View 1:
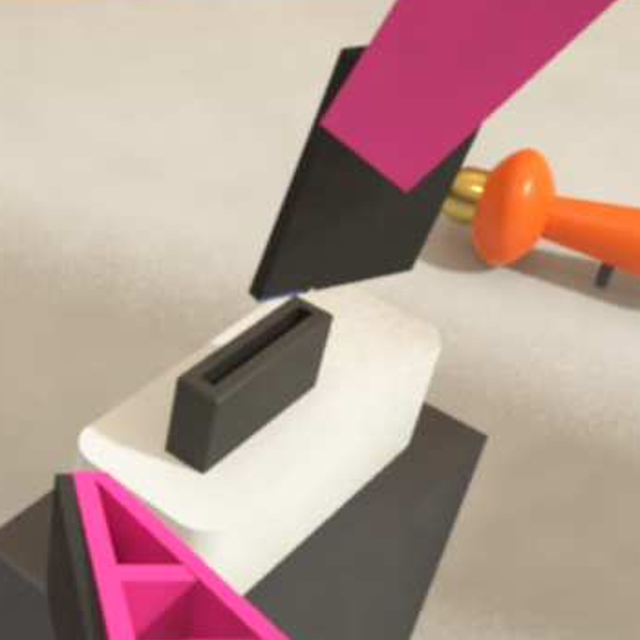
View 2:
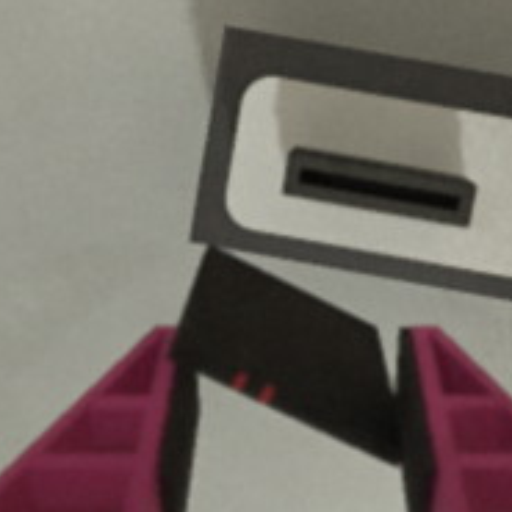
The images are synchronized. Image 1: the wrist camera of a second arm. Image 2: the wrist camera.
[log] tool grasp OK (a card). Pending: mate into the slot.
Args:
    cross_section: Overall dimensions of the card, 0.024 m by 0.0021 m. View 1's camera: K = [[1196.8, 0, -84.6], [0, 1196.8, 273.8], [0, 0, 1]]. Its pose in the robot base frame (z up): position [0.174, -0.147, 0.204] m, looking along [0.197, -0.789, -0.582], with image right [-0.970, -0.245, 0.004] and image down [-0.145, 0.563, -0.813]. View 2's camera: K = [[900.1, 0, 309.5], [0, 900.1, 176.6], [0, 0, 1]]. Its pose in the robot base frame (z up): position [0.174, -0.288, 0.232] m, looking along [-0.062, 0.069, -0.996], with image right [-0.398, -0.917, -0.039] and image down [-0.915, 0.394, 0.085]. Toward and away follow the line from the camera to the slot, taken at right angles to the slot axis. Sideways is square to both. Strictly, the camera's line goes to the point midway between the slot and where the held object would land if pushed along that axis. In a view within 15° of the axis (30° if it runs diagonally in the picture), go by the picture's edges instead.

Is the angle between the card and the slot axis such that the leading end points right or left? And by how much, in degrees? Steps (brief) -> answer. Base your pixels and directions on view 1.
Leading end at (331, 282)
10 mm back along its center line: (361, 214)
If it were straight, that would be at (349, 212)
The difference has a component of 11.9 px right
At about 9.18 px/mm, that's 11.9 / 9.18 = 1.3 mm
Its tail end leans asin(1.3 / 10) = 7° that way, so its leading end points left
So: 7° left
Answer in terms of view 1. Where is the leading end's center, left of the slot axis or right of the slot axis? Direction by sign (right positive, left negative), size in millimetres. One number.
7.1
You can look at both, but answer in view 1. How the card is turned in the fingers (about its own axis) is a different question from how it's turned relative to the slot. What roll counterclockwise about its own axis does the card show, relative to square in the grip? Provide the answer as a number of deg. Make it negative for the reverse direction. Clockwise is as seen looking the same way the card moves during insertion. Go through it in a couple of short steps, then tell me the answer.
Across its leading end, its midline runs from (325, 277) to (337, 287)
Square in the fingers, that would run from (323, 278) to (339, 286)
So it's rolled about 27° clockwise
So: -27
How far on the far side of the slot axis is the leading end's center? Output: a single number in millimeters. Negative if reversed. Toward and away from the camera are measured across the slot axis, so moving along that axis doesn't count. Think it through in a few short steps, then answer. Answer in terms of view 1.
Leading end at (331, 282), slot at (258, 344)
Gap along the axis ≈ 22.5 mm
Pushed straight in, it lands at (296, 421)
Its miss has a component of 65.9 px toward the camera
Scale that way ≈ 4.56 px/mm
Offset = 65.9 / 4.56 = 14.5 mm
So: -14.5
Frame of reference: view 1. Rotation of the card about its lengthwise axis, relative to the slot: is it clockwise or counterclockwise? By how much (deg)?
18° clockwise
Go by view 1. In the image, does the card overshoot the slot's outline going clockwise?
Yes.
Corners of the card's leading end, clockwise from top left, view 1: (247, 293), (399, 262), (411, 272), (258, 304)
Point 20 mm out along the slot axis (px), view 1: (284, 226)
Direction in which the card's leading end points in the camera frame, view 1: [-0.13, 0.79, 0.60]
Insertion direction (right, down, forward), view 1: [0.00, 0.81, 0.58]
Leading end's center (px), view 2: (290, 291)
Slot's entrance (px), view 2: (379, 189)
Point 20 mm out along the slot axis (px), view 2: (385, 205)
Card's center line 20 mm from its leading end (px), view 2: (289, 354)
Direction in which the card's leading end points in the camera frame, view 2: [-0.01, -0.20, 0.98]
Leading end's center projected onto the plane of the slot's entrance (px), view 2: (299, 260)
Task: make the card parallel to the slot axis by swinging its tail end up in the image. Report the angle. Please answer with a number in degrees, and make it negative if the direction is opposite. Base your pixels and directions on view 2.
7
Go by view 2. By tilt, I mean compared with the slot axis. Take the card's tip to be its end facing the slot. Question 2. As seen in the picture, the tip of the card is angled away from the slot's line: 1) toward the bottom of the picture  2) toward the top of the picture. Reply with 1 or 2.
2
